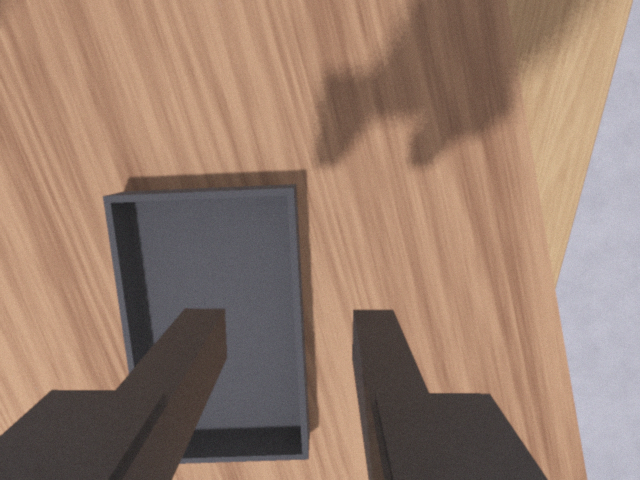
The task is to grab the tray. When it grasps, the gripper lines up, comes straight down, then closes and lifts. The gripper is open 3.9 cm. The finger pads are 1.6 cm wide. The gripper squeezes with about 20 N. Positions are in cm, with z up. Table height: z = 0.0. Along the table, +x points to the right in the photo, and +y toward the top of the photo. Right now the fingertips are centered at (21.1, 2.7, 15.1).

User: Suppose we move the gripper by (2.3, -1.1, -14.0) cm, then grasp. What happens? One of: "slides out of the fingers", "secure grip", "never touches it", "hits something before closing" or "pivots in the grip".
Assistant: hits something before closing

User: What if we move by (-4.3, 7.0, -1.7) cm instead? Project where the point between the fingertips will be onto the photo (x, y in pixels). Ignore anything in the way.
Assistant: (153, 101)

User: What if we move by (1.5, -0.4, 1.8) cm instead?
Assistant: (341, 373)

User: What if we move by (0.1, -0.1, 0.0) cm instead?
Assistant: (293, 335)

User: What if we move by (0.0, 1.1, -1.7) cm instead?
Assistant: (292, 283)

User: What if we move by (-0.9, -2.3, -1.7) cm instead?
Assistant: (268, 372)

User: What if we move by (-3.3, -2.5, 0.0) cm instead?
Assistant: (187, 405)

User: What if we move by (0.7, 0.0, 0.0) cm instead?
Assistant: (310, 332)

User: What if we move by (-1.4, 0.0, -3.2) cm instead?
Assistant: (259, 297)
